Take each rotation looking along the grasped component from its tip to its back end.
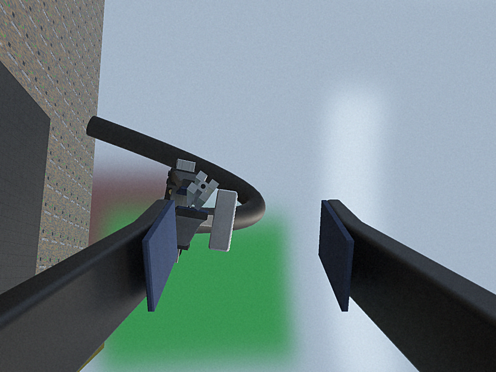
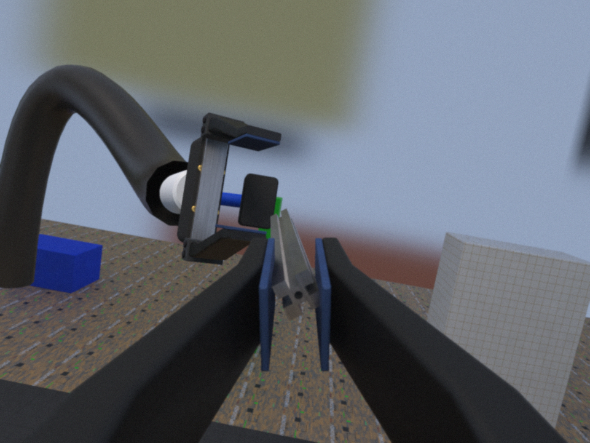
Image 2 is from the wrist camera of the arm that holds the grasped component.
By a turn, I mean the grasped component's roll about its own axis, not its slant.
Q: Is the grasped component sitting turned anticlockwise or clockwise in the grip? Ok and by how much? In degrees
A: Clockwise, 26°

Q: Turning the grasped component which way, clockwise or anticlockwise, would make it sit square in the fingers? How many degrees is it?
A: Anticlockwise, 26°
